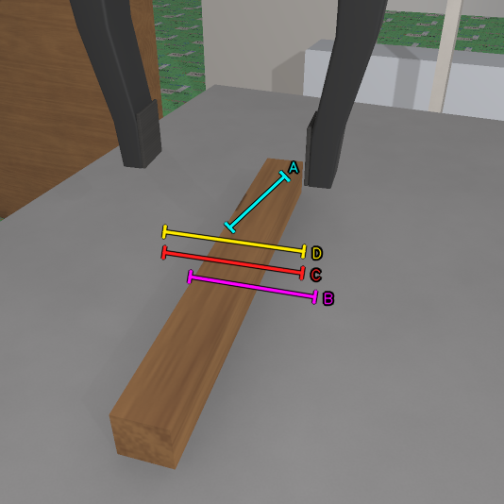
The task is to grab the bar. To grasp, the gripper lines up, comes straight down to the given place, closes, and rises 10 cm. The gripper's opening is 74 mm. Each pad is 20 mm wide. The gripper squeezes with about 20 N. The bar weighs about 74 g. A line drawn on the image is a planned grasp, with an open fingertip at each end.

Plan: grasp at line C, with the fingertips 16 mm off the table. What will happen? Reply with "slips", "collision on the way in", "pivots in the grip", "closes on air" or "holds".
holds
